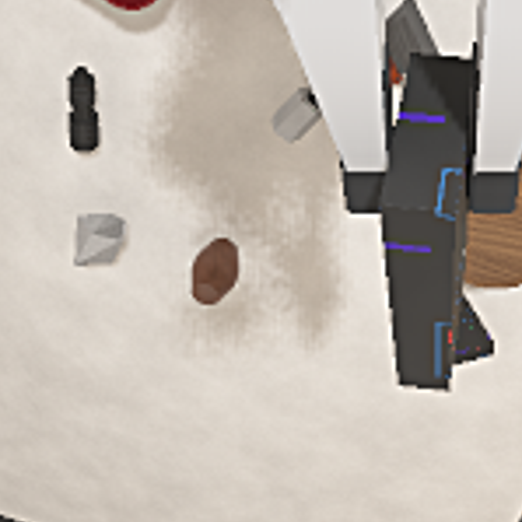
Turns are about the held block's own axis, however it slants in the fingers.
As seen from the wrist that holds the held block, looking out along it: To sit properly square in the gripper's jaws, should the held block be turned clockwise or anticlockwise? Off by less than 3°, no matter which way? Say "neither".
anticlockwise

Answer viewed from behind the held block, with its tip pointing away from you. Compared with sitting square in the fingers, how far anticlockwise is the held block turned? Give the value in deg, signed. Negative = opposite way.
-8

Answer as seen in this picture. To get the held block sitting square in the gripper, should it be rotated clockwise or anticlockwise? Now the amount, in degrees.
anticlockwise, 8°

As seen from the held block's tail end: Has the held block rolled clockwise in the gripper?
yes
